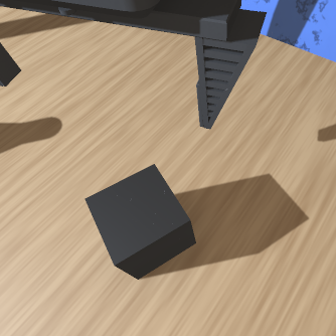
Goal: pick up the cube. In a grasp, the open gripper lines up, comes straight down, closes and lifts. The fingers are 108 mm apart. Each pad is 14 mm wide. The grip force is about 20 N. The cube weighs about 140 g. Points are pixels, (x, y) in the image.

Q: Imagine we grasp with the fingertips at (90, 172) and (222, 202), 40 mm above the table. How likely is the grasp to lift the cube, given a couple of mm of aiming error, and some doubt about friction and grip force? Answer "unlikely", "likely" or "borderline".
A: unlikely
